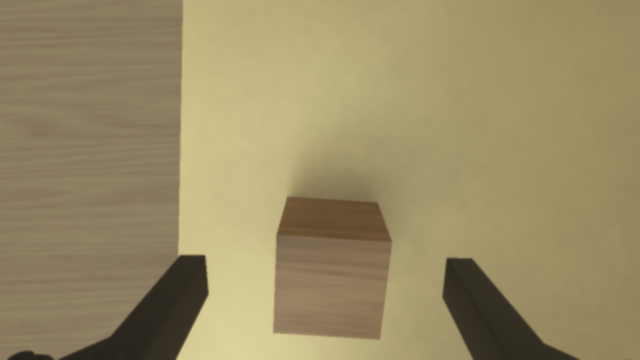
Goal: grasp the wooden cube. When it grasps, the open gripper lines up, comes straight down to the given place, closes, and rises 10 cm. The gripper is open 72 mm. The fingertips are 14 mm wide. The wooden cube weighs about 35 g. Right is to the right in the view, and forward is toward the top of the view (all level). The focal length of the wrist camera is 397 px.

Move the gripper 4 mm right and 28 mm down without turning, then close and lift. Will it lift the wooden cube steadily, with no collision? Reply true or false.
true
